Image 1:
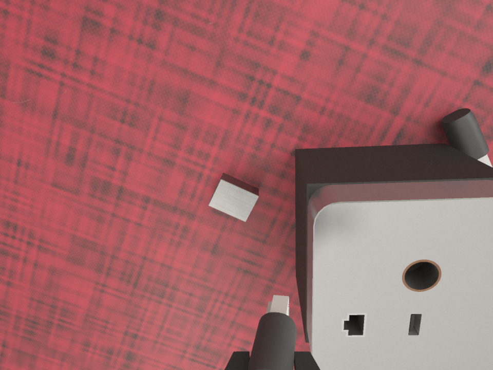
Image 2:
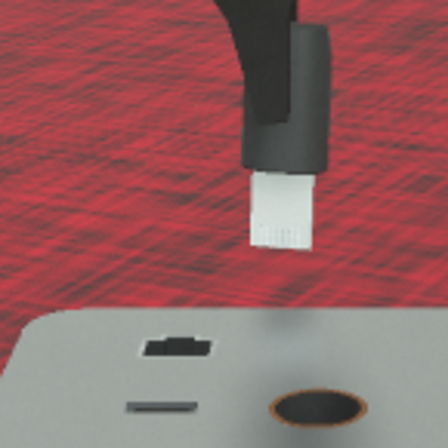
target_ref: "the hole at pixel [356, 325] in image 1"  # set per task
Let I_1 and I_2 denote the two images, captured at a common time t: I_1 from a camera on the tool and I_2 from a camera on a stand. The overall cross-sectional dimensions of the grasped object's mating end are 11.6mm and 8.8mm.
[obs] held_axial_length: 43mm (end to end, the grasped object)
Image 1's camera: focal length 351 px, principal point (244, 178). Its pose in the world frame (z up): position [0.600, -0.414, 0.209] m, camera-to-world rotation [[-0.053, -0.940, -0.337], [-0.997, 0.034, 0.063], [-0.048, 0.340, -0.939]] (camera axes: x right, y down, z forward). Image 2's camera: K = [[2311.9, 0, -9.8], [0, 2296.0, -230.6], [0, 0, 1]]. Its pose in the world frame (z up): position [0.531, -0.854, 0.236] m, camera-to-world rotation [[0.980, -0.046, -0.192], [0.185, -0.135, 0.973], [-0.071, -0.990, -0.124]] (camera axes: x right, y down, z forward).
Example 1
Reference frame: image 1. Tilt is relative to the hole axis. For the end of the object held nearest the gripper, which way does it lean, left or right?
left
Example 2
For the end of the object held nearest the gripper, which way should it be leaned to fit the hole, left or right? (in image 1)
right
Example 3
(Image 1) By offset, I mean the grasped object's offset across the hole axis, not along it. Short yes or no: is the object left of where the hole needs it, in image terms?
Yes
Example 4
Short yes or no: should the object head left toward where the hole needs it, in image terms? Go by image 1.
No
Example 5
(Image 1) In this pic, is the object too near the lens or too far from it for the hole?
Too near
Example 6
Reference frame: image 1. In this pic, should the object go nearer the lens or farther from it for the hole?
Farther
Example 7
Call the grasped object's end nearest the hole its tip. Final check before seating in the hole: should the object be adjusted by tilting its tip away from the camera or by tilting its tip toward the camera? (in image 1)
It should be adjusted by tilting its tip 7° toward the camera.
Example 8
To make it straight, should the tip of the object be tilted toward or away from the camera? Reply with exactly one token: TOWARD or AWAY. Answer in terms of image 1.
TOWARD
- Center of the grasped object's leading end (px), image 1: (281, 307)
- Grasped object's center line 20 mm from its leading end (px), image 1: (276, 338)
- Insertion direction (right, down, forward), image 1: [0.05, -0.34, 0.94]
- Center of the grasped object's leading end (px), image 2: (281, 245)
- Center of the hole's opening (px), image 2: (177, 348)
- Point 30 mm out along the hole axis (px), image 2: (167, 189)
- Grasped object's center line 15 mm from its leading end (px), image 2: (284, 168)
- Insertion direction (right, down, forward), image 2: [0.07, 0.99, 0.12]
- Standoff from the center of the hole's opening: 7 mm
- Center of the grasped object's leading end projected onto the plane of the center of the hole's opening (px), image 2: (283, 281)
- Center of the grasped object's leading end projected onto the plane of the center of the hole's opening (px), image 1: (280, 295)
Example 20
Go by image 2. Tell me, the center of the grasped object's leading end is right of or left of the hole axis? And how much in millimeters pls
20 mm right
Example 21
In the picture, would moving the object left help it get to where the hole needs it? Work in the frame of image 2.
Yes
